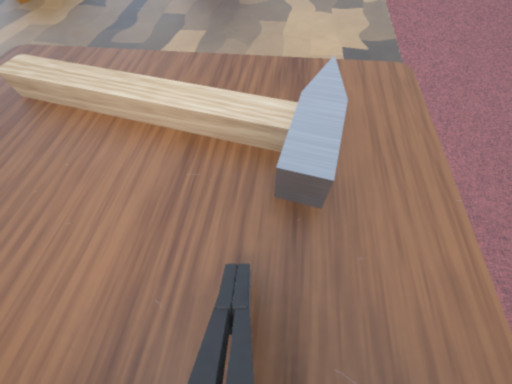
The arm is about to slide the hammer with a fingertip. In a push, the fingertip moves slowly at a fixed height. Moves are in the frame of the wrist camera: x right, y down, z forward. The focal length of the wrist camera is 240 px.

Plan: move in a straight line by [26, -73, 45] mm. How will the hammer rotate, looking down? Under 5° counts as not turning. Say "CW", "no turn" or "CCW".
no turn

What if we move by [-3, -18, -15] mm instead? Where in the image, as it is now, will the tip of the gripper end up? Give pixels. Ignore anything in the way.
[227, 241]
